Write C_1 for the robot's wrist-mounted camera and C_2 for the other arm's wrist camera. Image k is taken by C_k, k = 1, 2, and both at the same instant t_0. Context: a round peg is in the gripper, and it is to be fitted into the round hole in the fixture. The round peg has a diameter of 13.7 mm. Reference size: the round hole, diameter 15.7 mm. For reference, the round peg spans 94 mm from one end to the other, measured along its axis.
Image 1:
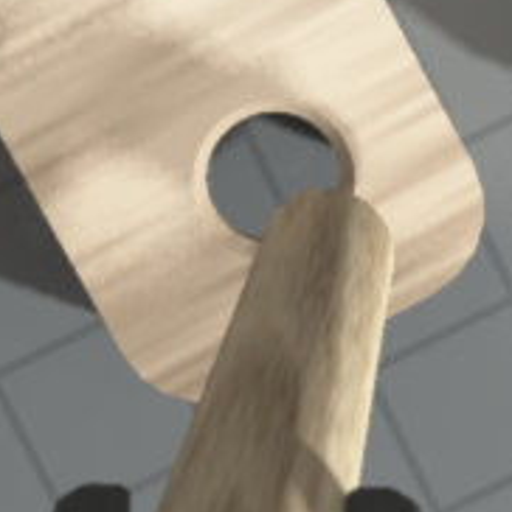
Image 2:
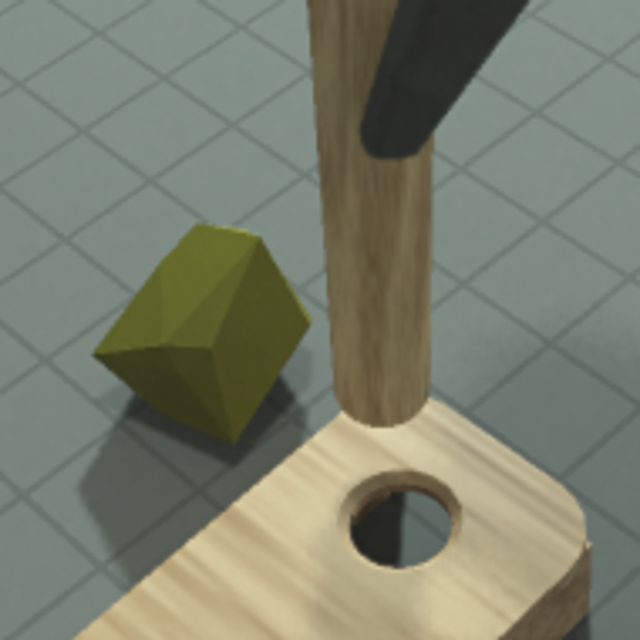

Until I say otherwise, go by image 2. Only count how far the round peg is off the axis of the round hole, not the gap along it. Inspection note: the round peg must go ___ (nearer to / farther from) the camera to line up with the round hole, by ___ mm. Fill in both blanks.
Nearer to, 3.8 mm
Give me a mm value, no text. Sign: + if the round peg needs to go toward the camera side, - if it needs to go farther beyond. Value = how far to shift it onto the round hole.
3.8
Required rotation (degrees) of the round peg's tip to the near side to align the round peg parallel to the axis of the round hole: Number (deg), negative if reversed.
9.6
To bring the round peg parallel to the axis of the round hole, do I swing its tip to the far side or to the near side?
Near side
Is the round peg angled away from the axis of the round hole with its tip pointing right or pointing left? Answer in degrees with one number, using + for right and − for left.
-2.1
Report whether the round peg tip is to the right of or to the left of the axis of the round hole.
Left
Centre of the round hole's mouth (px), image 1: [274, 181]
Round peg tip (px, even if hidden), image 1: [328, 250]
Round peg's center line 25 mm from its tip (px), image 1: [306, 331]
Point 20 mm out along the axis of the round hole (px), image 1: [286, 231]
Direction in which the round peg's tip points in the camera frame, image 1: [0.11, -0.06, 0.99]
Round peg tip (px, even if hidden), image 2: [382, 389]
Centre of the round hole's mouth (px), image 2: [399, 519]
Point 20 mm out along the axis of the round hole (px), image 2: [391, 437]
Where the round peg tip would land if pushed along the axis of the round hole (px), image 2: [393, 499]
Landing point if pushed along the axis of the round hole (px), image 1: [307, 182]
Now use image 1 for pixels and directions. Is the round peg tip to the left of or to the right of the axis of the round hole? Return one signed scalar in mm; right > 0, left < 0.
3.7
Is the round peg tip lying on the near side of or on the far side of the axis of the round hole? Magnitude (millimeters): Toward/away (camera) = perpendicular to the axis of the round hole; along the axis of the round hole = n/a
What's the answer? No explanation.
1.2 mm to the far side
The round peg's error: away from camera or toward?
Away from the camera.
